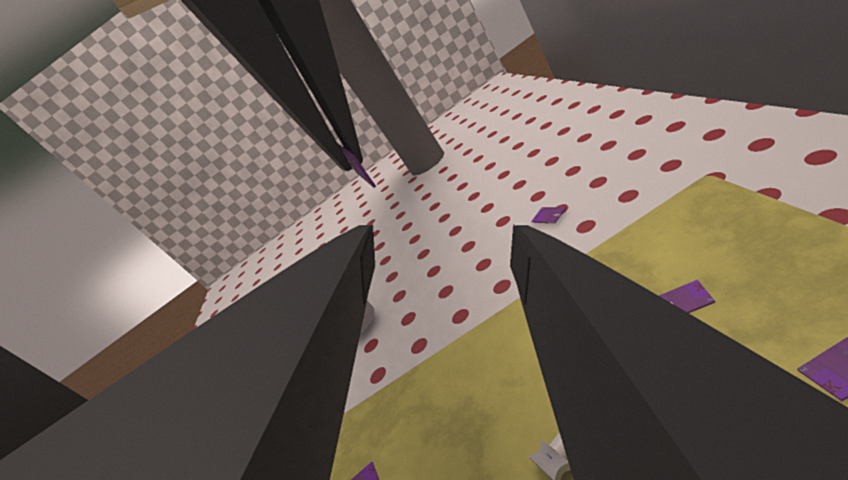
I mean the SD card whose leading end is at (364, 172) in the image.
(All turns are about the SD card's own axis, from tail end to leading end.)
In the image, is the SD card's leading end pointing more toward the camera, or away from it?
toward
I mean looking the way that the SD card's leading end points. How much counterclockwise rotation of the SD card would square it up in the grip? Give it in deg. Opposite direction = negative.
9
